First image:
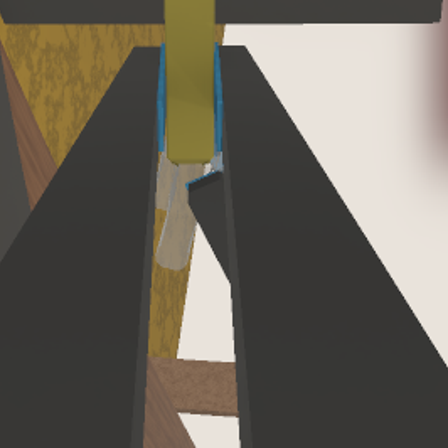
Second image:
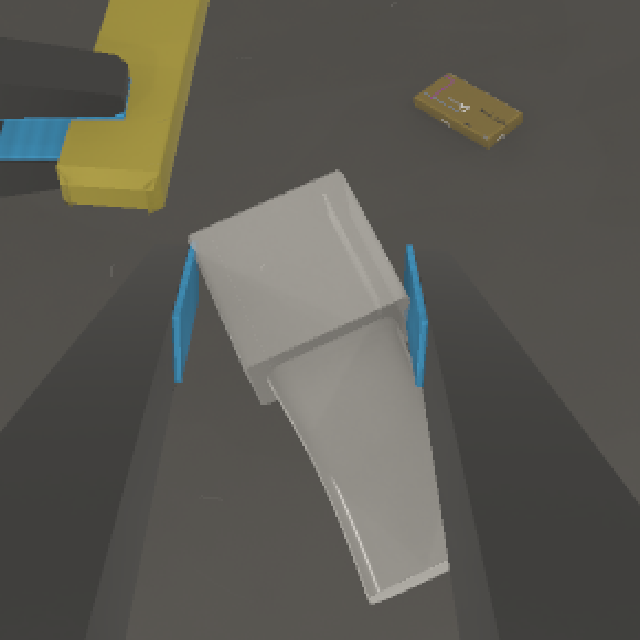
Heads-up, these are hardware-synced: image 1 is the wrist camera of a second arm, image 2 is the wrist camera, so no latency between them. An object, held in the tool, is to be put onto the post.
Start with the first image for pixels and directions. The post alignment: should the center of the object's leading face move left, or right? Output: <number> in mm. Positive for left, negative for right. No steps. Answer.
3.3

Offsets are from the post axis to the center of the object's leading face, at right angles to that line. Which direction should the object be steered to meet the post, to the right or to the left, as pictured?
It should be steered to the left.

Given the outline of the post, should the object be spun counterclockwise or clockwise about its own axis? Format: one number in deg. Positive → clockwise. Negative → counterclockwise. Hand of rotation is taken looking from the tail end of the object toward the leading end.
10

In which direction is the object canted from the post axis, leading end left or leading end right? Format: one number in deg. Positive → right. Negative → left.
8

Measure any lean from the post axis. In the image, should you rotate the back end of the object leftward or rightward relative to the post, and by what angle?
Rightward, 8°

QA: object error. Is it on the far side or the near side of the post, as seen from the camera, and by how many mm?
Far side, 24.8 mm

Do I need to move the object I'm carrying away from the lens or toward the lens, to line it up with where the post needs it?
I need to move it toward the lens.

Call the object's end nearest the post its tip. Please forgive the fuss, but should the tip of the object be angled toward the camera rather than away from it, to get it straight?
No

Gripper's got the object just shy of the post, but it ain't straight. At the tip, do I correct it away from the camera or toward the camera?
Away

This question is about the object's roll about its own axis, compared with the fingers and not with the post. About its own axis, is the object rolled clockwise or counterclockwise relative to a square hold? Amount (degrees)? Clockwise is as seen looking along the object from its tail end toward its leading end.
counterclockwise, 9°

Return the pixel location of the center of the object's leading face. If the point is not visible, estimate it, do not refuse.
(206, 122)

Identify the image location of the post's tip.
(190, 149)

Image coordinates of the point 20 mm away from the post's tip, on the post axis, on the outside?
(190, 240)

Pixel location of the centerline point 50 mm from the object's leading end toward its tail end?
(177, 235)

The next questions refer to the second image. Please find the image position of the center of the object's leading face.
(271, 226)

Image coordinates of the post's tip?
(107, 197)

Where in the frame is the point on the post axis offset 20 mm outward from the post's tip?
(79, 308)

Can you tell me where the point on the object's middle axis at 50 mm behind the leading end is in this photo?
(431, 555)

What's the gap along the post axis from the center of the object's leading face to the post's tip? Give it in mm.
6.3 mm

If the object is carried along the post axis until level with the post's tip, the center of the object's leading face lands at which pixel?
(276, 192)

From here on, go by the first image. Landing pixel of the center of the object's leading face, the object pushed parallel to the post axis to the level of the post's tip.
(206, 95)
